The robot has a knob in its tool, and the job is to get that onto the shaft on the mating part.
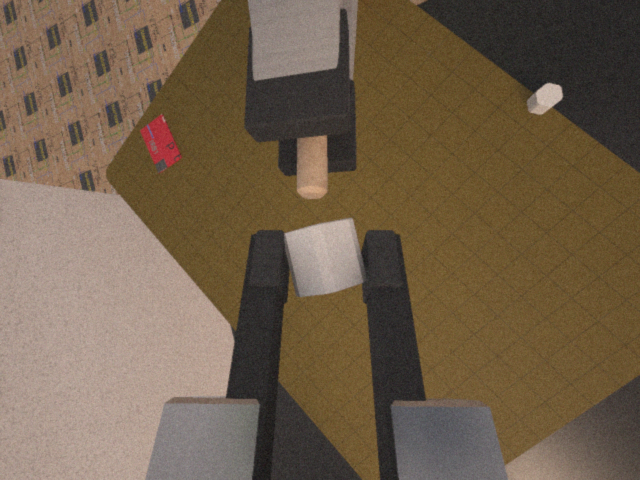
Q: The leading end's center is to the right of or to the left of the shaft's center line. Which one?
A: right

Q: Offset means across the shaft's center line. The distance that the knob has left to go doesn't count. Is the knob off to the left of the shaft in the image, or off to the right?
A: It's off to the right.

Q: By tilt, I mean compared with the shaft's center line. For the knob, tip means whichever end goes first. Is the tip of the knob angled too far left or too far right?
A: Too far left

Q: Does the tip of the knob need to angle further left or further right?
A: Further right

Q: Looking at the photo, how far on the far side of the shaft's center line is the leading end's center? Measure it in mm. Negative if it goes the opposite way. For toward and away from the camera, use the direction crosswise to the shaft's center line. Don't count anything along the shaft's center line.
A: 4.6

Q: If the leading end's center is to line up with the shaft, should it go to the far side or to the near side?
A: near side

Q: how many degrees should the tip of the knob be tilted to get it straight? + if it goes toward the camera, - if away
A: -7°

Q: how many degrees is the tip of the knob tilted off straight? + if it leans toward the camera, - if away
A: +7°

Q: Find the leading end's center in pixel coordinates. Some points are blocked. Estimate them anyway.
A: [317, 227]

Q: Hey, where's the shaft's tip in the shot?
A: [312, 195]

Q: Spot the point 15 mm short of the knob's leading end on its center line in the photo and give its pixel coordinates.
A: [330, 281]

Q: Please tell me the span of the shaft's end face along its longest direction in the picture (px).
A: 21 px

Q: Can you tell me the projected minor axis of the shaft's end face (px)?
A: 7 px

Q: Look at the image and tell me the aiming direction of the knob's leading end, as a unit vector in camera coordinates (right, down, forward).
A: [-0.23, -0.97, 0.02]

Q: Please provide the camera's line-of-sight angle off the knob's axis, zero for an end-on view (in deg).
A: 86°

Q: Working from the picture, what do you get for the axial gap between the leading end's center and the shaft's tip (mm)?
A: 7.2 mm

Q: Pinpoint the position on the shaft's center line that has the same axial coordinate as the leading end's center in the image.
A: [311, 223]

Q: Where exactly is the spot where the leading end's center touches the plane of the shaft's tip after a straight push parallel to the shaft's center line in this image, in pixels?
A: [317, 201]
